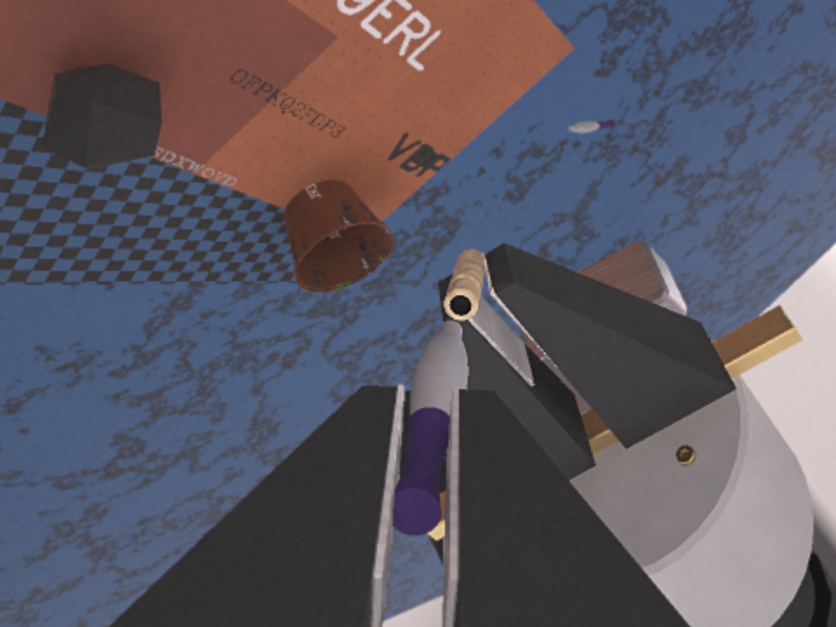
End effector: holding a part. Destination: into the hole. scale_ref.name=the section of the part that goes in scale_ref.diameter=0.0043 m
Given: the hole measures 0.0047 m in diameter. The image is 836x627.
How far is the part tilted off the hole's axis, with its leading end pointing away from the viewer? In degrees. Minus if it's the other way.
-1.0

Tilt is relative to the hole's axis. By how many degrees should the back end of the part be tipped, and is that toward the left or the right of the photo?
1.8°, toward the left.

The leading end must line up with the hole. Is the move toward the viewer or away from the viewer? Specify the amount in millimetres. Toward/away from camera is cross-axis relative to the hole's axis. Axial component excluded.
away, 3.3 mm

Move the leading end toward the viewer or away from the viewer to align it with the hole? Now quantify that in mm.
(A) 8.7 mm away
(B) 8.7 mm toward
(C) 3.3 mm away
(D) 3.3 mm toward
C
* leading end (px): (450, 330)
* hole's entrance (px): (460, 305)
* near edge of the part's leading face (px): (453, 320)
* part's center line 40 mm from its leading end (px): (420, 479)
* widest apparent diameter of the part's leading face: 23 px
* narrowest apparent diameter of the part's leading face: 21 px
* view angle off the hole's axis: 26.4°

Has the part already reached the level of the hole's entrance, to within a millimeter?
no
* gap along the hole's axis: 17.3 mm
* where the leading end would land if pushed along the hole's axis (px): (461, 290)
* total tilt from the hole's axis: 2.0°
